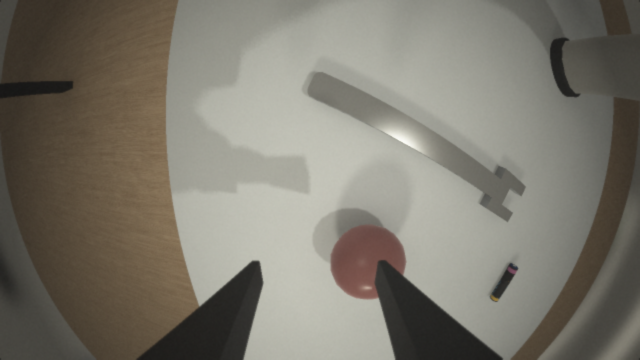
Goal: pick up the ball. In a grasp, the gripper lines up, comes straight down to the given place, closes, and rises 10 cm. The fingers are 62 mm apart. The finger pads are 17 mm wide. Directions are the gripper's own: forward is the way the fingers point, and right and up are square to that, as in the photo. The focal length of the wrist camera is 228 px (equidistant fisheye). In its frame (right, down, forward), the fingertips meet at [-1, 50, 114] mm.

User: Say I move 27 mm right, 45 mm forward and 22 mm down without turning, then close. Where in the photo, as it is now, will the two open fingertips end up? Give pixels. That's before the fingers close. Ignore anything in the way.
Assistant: [314, 258] and [394, 255]

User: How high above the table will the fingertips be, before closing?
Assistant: 62 mm

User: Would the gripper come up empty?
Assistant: Yes.
